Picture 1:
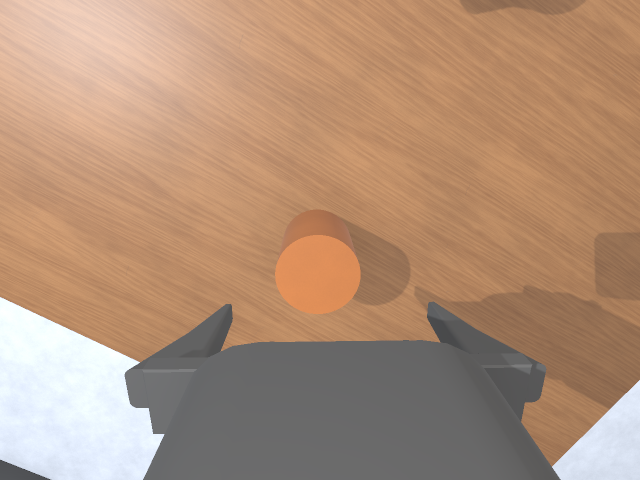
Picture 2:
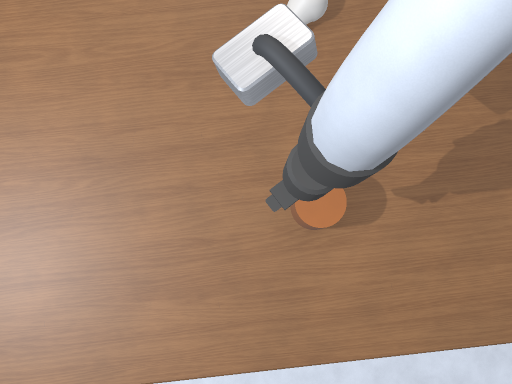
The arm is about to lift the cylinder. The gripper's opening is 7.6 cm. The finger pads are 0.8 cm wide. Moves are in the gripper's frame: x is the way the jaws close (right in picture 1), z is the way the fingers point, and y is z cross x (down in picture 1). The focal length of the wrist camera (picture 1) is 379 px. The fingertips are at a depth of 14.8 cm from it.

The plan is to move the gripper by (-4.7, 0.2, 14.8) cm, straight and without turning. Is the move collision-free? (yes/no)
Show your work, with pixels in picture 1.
Path of the gripper's tip: (330, 310) to (259, 220)
Height above the table: 15.9 cm to 1.1 cm
After 9.6 cm, a finger hits the cylinder at (338, 246).
Answer: no
